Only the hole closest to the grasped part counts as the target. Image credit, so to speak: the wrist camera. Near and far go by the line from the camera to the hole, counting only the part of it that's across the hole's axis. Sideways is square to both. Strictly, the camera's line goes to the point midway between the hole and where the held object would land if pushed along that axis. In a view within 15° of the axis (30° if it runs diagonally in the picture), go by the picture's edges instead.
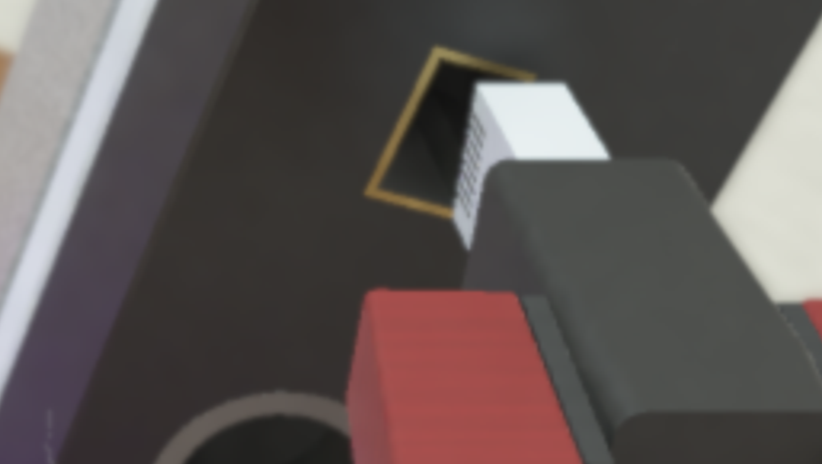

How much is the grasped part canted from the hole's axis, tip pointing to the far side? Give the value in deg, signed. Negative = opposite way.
-1

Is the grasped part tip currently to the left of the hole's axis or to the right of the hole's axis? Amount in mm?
3.3 mm right

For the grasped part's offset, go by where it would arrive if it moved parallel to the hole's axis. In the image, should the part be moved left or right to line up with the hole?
Left

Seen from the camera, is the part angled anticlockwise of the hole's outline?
Yes

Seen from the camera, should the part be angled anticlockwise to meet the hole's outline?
No
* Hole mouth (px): [448, 135]
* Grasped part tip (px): [506, 150]
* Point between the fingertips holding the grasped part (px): [643, 354]
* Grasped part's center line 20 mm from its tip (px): [585, 296]
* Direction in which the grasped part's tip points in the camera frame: [-0.04, -0.53, 0.85]
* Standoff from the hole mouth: 2.7 mm
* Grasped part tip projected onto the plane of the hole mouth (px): [497, 134]
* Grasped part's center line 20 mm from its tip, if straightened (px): [584, 293]
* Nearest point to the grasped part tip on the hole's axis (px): [457, 152]
